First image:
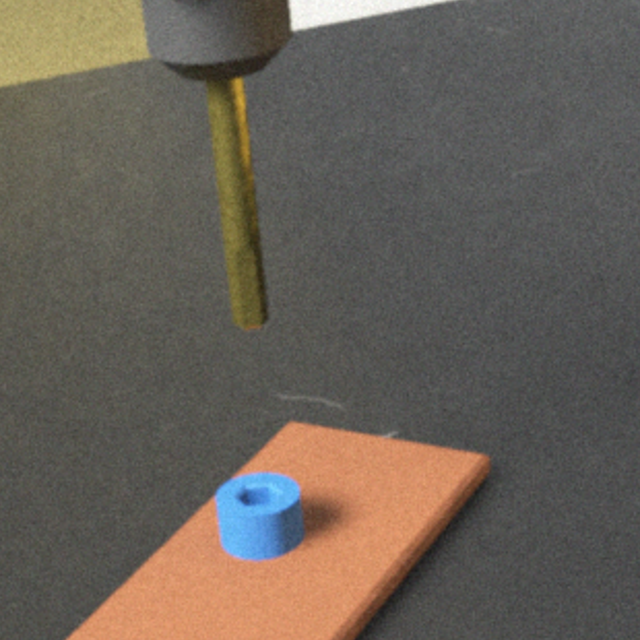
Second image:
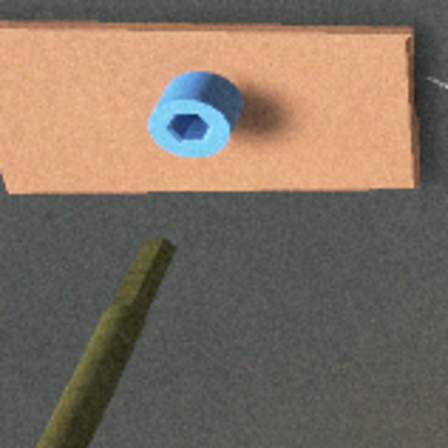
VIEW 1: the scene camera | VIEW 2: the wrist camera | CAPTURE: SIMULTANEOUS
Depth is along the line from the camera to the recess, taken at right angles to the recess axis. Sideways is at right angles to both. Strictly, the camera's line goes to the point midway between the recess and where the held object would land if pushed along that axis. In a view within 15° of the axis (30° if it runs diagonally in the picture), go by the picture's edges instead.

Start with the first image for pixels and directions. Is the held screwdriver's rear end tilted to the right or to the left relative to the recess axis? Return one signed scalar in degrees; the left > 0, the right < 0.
0

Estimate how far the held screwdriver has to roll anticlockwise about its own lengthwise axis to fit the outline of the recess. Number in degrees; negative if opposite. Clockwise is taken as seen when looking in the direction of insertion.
-5

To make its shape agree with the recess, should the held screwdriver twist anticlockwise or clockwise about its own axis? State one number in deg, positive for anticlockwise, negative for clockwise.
-5

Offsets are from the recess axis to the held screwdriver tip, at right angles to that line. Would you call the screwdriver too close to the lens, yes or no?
No
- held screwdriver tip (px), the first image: [251, 322]
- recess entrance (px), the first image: [257, 494]
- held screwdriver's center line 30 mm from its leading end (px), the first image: [224, 79]
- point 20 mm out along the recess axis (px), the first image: [240, 345]
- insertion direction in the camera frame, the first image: [0.13, 0.90, 0.41]
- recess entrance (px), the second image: [189, 129]
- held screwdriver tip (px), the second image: [159, 247]
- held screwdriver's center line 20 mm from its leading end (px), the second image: [85, 400]
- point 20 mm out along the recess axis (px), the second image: [131, 241]
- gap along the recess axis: 21.3 mm
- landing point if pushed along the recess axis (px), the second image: [217, 127]
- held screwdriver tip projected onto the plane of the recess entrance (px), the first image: [268, 479]

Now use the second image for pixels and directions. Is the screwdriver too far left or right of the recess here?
right

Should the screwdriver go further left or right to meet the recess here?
left
